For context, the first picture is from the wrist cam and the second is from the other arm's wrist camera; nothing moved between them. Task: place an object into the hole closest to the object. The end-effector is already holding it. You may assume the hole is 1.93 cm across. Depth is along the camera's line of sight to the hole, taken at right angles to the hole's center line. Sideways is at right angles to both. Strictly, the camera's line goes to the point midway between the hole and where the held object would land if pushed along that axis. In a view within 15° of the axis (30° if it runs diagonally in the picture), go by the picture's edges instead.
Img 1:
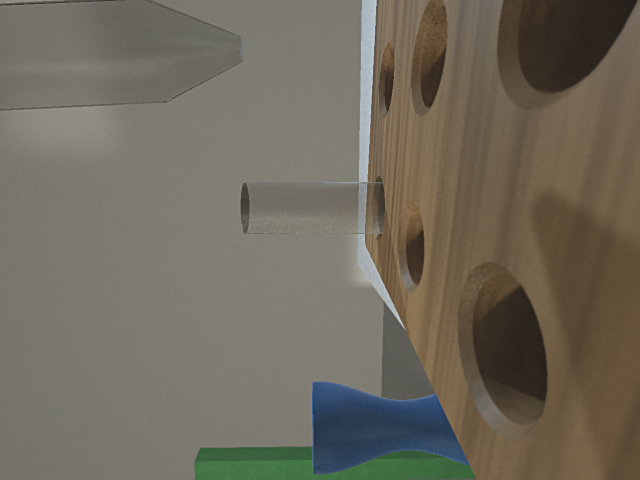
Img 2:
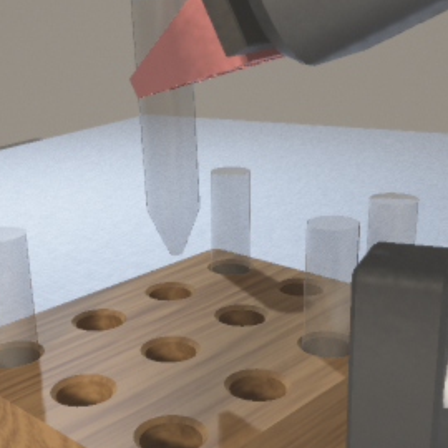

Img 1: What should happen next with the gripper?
Swing the object's rear end 3° toward the top of the picture, pivoting on its tip. Shift the object 2 mm toward the bottom of the picture and 3 mm away from the viewer. Then slide it straight in.
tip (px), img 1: [241, 49]
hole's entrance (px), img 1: [426, 60]
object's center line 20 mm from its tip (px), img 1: [139, 53]
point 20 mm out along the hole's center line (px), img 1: [331, 59]
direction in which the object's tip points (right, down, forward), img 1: [1.00, -0.06, 0.02]
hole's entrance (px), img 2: [170, 348]
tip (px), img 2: [176, 253]
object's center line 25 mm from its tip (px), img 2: [171, 185]
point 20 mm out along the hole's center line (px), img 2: [168, 299]
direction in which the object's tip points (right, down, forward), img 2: [0.06, 0.91, 0.40]
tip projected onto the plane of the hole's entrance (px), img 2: [179, 350]
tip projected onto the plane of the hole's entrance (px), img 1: [432, 51]

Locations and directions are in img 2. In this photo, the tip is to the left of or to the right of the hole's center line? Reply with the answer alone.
right

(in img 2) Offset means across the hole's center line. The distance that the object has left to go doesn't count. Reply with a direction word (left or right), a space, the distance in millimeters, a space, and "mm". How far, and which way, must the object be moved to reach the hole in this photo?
left 3 mm

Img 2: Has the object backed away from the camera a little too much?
No

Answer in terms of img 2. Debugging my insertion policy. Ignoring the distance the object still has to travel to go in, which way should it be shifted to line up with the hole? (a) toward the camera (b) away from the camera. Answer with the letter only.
b
